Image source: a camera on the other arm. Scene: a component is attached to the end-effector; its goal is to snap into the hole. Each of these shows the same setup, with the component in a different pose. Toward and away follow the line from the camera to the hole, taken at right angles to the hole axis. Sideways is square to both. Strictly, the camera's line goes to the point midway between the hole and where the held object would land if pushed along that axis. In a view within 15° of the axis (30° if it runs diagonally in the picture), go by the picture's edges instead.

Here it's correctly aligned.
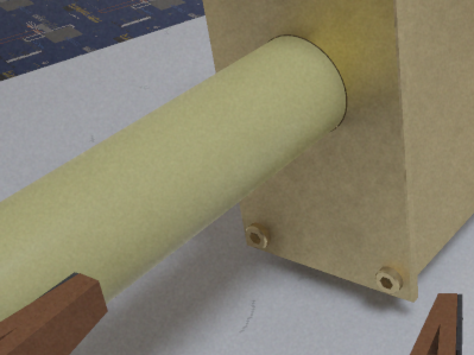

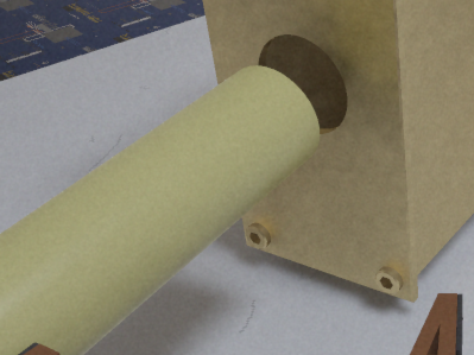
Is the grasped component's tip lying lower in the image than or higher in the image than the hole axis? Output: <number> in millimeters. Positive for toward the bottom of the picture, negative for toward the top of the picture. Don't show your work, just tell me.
1.8
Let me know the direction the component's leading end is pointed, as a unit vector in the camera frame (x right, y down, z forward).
[0.44, -0.52, 0.73]

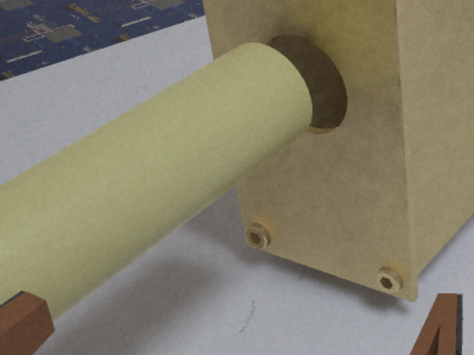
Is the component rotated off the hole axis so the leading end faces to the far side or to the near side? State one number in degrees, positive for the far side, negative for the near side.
-1
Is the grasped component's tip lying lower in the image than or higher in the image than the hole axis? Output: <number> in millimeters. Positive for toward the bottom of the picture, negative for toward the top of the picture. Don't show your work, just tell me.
-2.6
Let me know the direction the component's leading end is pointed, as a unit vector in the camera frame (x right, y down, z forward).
[0.47, -0.50, 0.73]

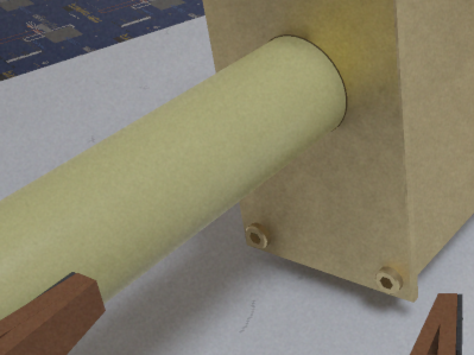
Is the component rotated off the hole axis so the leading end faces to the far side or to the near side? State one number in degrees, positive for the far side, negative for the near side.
0
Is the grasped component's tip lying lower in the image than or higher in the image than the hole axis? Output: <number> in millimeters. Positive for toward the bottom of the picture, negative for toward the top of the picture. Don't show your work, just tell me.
0.1
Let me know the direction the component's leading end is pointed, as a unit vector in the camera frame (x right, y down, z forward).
[0.47, -0.49, 0.74]

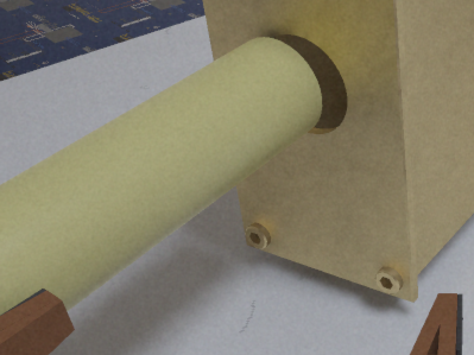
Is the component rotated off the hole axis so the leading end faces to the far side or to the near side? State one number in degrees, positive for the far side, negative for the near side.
0
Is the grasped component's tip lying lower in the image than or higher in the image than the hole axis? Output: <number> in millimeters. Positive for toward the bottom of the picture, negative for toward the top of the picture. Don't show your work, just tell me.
-2.5
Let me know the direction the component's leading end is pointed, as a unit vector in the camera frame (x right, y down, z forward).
[0.46, -0.49, 0.74]

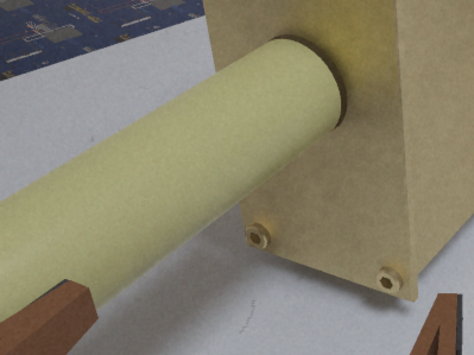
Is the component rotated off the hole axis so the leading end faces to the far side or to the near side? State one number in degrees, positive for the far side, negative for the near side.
0
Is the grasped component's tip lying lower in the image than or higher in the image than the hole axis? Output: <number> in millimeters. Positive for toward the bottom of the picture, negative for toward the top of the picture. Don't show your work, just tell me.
0.0
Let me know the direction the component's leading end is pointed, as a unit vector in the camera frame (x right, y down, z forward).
[0.46, -0.49, 0.74]
